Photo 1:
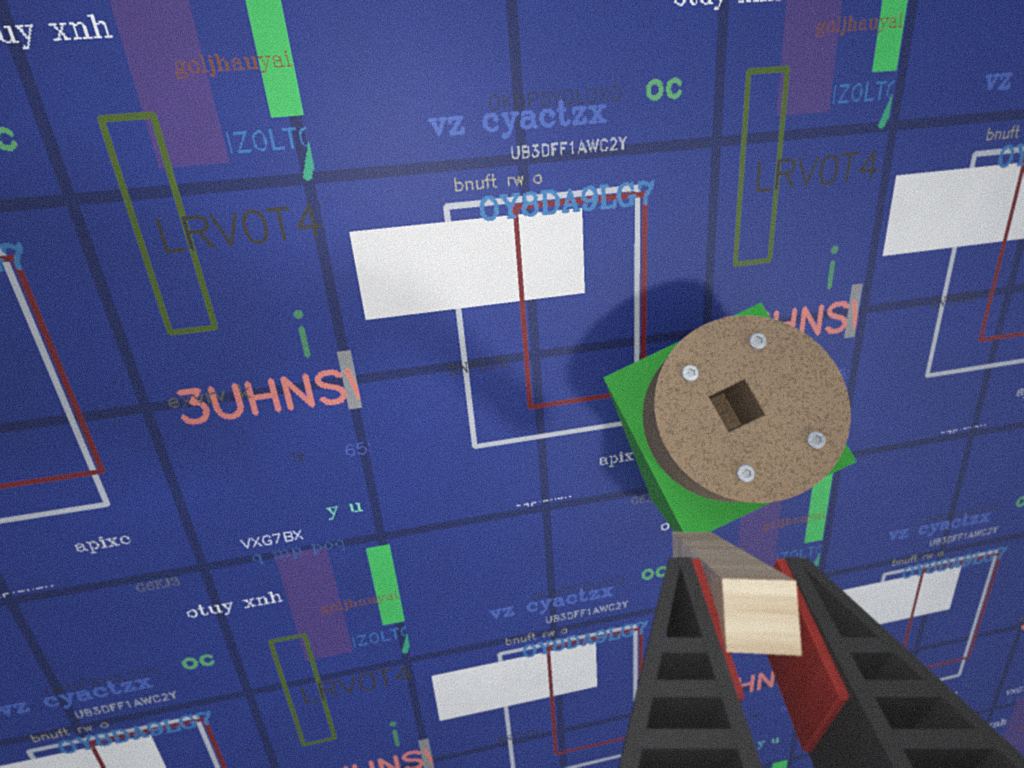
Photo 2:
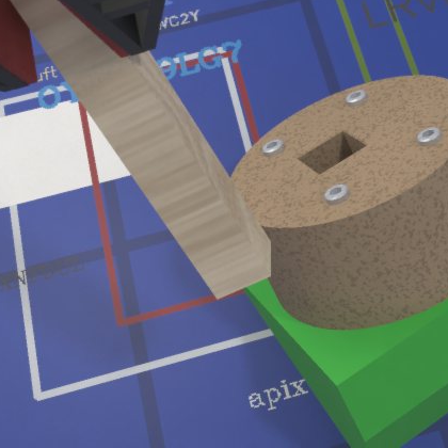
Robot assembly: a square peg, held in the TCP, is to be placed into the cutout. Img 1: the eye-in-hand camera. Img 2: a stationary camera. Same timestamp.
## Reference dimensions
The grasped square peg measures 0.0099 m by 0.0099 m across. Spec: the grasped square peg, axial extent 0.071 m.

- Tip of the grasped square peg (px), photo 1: (692, 551)
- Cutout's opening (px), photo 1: (736, 405)
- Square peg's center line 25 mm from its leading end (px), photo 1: (708, 566)
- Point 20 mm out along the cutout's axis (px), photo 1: (761, 392)
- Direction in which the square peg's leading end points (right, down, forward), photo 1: [0.17, 0.16, 0.97]
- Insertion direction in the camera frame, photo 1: [0.09, 0.19, 0.98]
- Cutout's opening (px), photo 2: (331, 151)
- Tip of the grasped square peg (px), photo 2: (244, 269)
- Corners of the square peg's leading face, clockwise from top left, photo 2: (220, 264), (270, 241), (270, 276), (217, 299)
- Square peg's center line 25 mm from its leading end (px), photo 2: (169, 156)
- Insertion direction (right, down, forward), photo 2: [0.36, 0.83, 0.43]
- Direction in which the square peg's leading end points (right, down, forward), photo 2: [0.43, 0.78, 0.45]
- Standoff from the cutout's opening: 4.3 mm
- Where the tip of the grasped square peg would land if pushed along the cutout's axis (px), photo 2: (254, 289)
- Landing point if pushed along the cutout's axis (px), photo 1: (688, 549)
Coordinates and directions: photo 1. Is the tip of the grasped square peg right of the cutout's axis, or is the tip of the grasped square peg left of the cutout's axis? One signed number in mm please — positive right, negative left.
-15.5
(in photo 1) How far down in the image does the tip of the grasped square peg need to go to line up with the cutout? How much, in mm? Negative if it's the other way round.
-39.3
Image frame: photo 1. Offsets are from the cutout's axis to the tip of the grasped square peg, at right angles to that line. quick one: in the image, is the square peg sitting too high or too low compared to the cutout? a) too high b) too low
b
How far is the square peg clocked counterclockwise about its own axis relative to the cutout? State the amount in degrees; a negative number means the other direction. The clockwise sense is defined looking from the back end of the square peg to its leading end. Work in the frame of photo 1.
-25
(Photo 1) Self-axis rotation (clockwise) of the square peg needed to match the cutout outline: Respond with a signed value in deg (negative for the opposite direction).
-25
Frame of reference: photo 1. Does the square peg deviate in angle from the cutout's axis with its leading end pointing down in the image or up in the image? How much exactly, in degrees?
2 degrees up
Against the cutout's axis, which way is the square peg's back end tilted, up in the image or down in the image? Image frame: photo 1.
Down
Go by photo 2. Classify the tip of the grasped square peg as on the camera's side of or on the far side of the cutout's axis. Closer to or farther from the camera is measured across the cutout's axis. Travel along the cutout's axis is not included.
Camera's side
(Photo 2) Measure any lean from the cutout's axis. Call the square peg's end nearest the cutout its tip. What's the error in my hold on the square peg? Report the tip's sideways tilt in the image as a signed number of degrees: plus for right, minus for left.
5°
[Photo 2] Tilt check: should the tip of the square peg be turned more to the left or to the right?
left
